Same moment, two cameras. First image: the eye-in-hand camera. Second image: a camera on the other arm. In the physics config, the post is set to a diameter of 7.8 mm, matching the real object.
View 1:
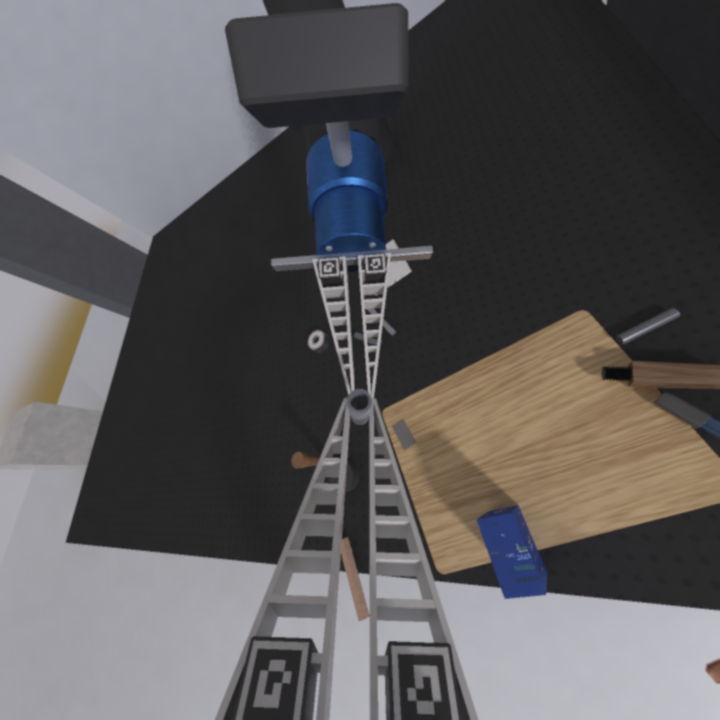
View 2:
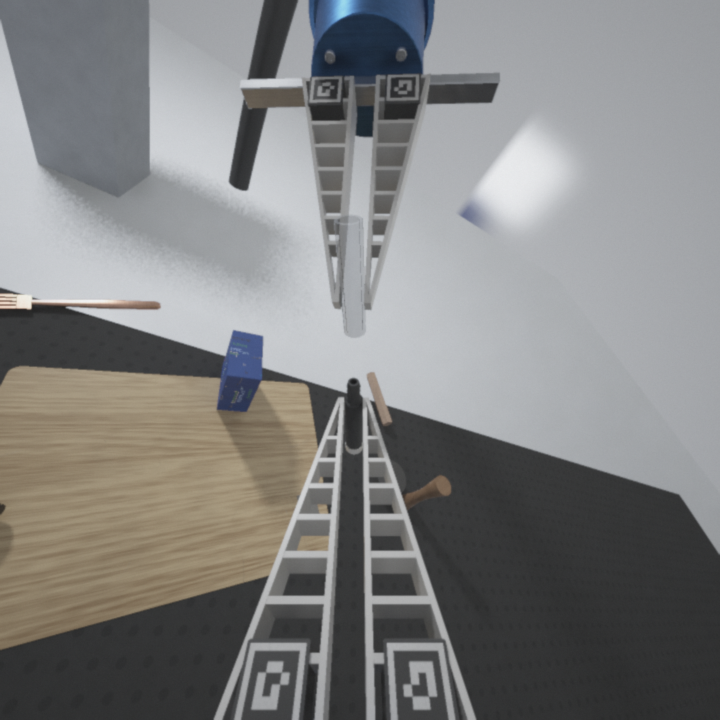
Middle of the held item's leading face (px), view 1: [360, 415]
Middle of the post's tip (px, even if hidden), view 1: [361, 401]
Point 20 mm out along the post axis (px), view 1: [360, 397]
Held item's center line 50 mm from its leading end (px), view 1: [359, 402]
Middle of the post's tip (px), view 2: [353, 381]
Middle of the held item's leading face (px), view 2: [354, 331]
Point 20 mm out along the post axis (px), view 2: [353, 353]
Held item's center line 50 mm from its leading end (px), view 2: [348, 228]
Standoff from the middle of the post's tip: 24 mm
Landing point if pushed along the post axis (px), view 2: [355, 366]
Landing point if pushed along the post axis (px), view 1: [361, 419]
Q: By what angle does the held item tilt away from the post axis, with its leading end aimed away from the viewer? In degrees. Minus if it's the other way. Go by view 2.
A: 1
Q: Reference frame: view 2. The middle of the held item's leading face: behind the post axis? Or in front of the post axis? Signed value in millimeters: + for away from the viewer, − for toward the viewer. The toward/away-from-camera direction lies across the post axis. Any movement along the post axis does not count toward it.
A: 12
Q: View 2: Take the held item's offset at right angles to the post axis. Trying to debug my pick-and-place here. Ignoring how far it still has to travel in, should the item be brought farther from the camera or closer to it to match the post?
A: Closer
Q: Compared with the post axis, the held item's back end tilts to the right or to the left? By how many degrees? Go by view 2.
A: Left, 2°
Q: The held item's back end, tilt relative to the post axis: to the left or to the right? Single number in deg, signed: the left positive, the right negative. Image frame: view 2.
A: 2
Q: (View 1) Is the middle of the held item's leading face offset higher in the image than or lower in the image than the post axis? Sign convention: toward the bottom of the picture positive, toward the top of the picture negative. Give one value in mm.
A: 12
